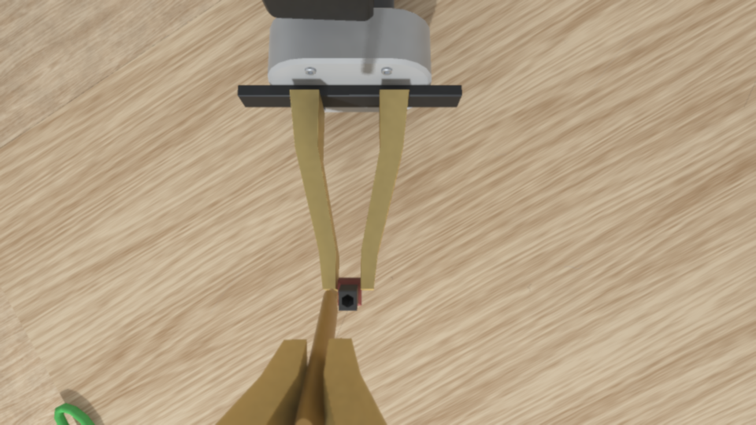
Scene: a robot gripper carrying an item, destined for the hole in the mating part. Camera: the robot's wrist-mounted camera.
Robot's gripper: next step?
Tilt the item's back end 2° to the left and 7° toward the top of the picture, pivoting on its tip. Turn it 5° clockwise, as seen from its back end. Shift the item 4.5 mm to the right and 7.4 mm toward the bottom of the picture. Then guide it straight in.

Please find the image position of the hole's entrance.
(347,301)

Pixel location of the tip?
(332,294)

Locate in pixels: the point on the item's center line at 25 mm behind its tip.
(327,322)

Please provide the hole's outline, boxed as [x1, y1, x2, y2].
[341, 294, 353, 307]

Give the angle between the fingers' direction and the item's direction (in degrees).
0°

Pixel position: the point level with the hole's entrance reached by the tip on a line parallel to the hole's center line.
(336,283)
